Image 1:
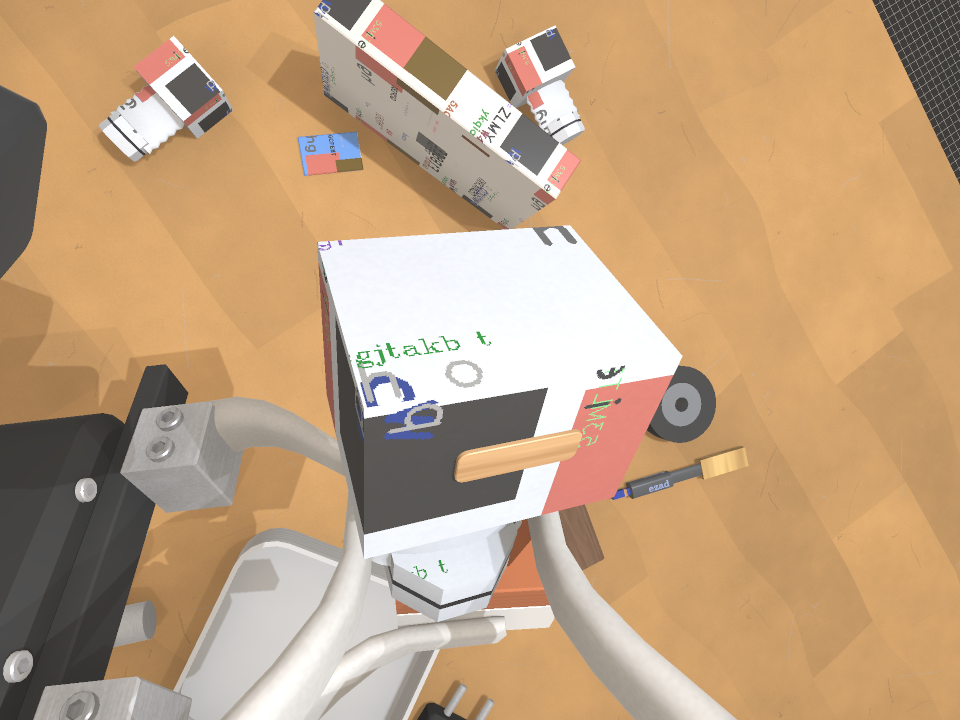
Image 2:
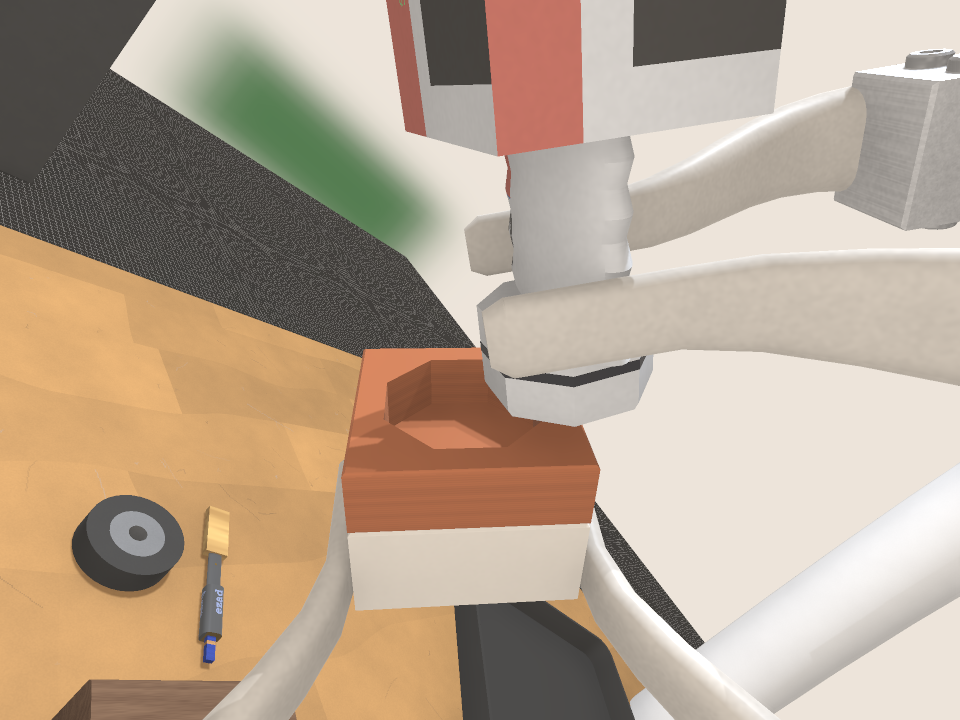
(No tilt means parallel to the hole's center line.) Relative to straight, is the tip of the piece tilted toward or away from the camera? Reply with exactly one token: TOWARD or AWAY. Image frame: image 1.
TOWARD
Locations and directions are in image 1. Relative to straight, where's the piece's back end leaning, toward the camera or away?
It's leaning away from the camera.
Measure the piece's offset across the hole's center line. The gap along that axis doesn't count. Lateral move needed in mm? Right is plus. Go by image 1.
4.7 mm
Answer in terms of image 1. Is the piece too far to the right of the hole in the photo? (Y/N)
N
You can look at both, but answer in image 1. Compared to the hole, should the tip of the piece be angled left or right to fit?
Right.
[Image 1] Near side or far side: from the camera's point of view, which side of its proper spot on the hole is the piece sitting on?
Near side
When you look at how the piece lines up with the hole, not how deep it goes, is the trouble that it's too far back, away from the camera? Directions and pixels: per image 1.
No
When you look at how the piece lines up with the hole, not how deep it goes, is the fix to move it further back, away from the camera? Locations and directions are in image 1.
Yes
